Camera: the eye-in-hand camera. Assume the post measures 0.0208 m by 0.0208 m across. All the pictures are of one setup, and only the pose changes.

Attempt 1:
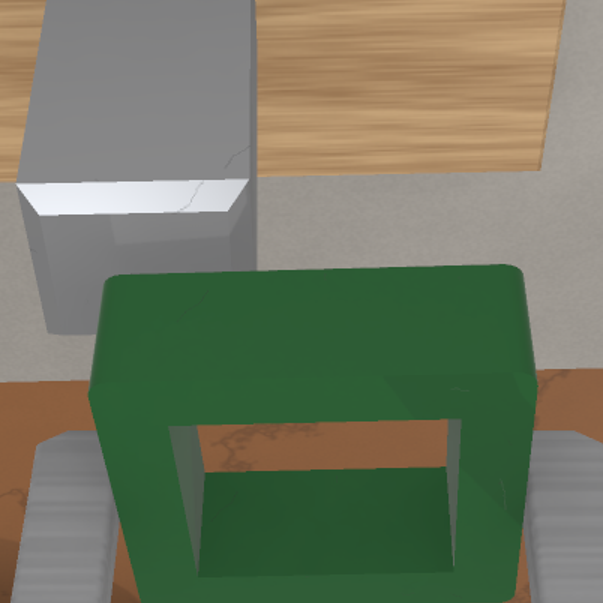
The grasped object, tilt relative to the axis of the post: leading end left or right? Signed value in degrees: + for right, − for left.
2
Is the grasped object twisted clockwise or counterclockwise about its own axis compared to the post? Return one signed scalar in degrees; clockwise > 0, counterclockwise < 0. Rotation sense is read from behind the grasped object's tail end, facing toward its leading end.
-2

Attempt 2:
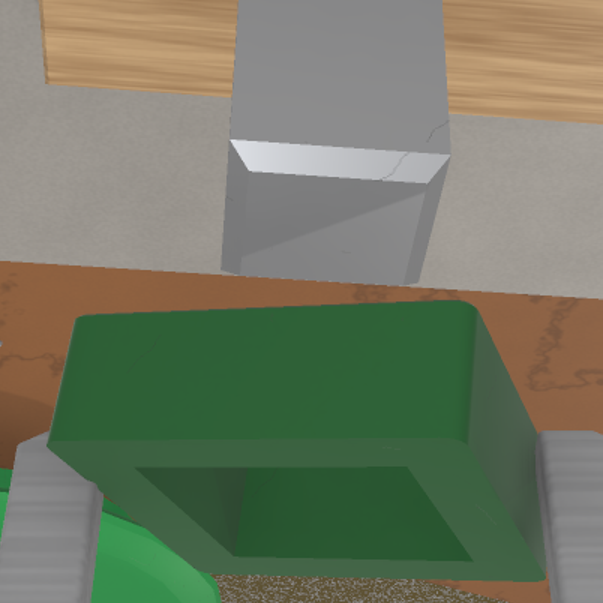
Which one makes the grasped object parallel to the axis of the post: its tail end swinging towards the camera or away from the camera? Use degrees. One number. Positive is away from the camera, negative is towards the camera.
-8
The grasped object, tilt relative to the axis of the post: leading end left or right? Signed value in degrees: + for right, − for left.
6
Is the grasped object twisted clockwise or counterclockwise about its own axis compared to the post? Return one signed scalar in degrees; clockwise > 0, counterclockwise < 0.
-23

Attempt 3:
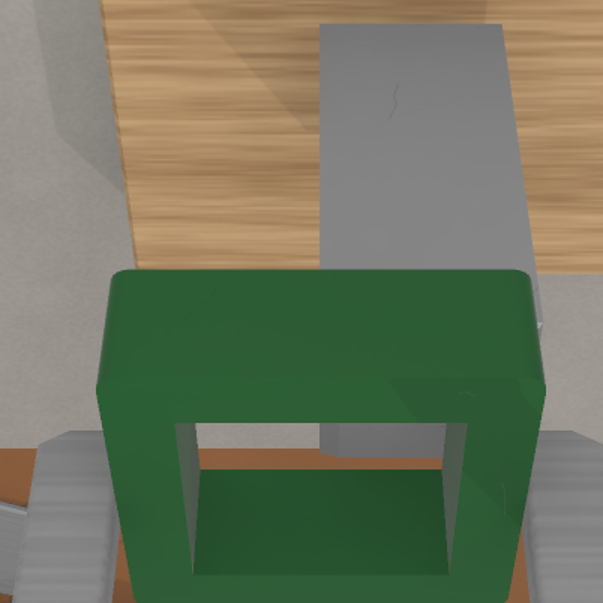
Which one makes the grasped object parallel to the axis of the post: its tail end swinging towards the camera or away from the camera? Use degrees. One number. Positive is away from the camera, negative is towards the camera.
0
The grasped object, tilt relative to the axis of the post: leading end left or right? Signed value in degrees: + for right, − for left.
0
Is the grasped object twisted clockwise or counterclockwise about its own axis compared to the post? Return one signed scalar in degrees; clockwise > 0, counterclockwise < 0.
0

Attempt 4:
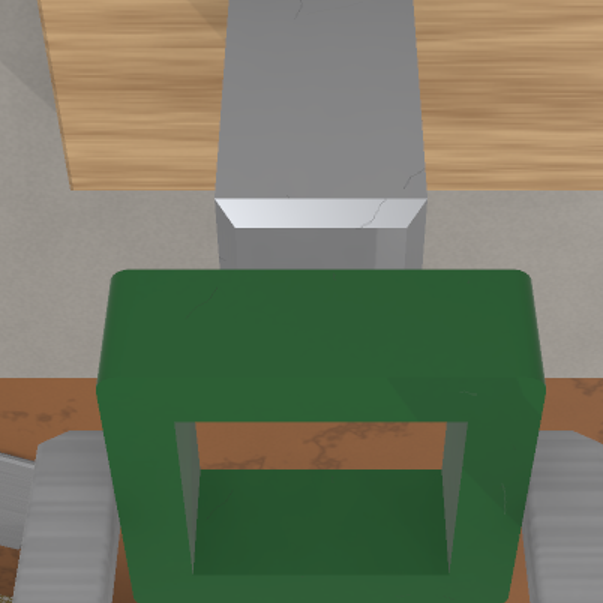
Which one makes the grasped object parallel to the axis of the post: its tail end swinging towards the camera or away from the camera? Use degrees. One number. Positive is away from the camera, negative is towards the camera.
0
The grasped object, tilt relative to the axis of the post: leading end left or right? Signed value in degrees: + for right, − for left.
0
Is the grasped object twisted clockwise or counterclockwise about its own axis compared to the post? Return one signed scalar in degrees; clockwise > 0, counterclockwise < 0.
0
